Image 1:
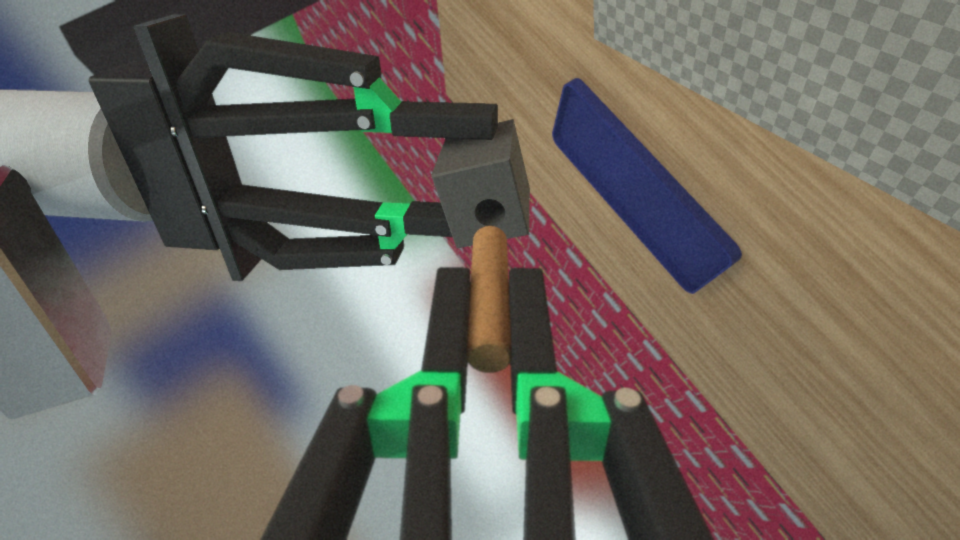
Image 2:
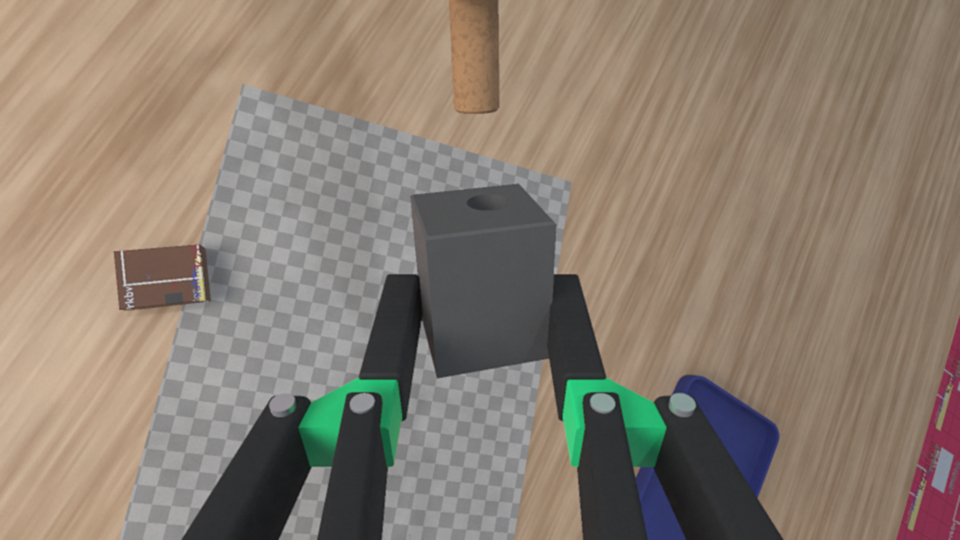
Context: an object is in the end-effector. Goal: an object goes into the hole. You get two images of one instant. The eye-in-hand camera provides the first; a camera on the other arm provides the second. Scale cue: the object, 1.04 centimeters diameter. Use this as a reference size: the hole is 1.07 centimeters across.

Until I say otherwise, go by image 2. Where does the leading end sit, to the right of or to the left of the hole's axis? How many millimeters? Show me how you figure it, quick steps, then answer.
Leading end at [476, 111], hole at [488, 202]
Gap along the axis ≈ 21.5 mm
Pushed straight in, it lands at [479, 200]
Its miss has a component of 9.1 px left
Scale that way ≈ 4.05 px/mm
Offset = 9.1 / 4.05 = 2.2 mm
So: 2.2 mm left
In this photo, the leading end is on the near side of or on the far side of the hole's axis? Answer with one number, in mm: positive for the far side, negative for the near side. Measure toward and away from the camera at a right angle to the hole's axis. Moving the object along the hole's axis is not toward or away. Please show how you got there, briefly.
Image 2: leading end at [476, 111], hole at [488, 202]
Image 1: leading end at [490, 239], hole at [490, 213]
Let g be the gap along the axis, d the offset away from image 2's camera, and s the offset to the right in image 2
s ≈ -2.2 mm
In image 2 it looks 20.5 mm out along the axis: 0.93 g + 0.37 d = 20.5
In image 1 it looks 1.2 mm across the axis (right is positive): 0.99 d + 0.14 s = 1.2
Solving: g = 21.4 mm, d = 1.5 mm
So: 1.5
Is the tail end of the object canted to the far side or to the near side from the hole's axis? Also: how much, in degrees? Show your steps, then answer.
If it were straight, the object would be seen about 78° from end-on
It's seen about 82° from end-on
Its tail end leans 82 - 78 = 4° to the far side, so its leading end points to the near side
So: 4° to the far side
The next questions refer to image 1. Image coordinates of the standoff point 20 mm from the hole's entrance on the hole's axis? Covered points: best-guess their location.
[485, 243]
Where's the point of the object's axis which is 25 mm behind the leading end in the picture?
[489, 287]
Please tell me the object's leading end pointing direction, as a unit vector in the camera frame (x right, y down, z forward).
[0.02, -0.57, 0.82]
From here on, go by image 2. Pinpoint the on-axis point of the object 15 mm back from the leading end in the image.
[474, 38]
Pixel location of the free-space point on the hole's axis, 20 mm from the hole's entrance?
[487, 119]
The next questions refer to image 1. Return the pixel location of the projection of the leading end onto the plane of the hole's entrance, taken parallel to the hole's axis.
[494, 207]
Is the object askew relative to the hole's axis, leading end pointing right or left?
Left
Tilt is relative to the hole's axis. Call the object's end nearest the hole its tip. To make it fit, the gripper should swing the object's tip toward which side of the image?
Right
